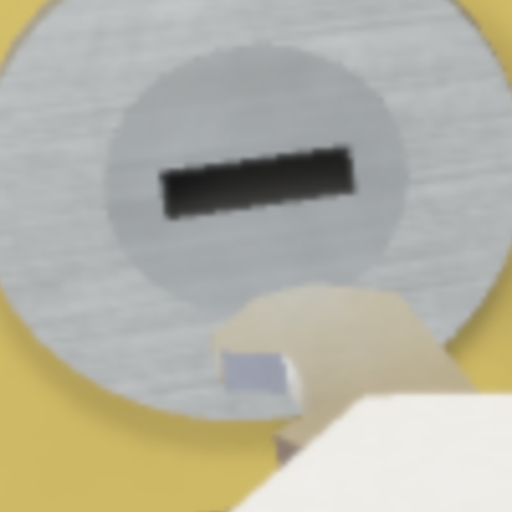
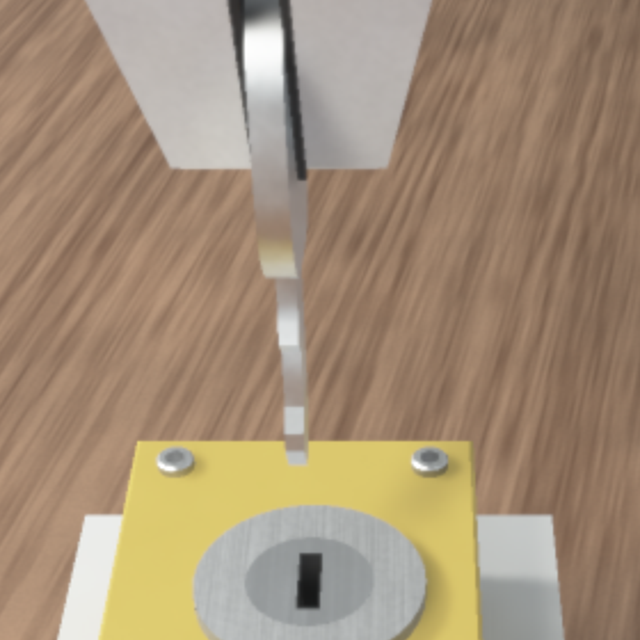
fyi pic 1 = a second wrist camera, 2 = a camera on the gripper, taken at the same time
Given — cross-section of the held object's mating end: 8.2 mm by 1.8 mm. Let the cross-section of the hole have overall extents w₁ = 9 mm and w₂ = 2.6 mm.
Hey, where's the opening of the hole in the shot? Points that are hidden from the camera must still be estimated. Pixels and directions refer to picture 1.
[258, 182]
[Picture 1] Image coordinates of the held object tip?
[288, 308]
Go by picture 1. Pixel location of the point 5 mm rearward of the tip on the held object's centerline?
[319, 350]
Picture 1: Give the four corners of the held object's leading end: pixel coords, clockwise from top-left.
[257, 296], [313, 283], [318, 321], [262, 334]
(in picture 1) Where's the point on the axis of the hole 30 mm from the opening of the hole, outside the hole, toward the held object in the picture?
[311, 447]
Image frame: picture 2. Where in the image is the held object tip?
[298, 459]
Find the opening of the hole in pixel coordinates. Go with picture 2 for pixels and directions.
[309, 580]
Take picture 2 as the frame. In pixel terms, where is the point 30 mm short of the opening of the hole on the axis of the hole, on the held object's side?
[291, 340]
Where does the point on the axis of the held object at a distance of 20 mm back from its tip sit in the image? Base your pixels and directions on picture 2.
[287, 260]
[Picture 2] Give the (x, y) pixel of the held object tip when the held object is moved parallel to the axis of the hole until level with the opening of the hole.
[307, 579]
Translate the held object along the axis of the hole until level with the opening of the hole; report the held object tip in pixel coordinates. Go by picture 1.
[262, 178]
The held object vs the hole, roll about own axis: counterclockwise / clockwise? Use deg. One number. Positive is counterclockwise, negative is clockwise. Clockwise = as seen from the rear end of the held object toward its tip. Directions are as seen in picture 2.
0
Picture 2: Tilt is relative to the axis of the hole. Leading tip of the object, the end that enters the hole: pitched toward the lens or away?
Toward the lens
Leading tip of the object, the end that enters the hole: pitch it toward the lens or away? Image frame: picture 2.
Away
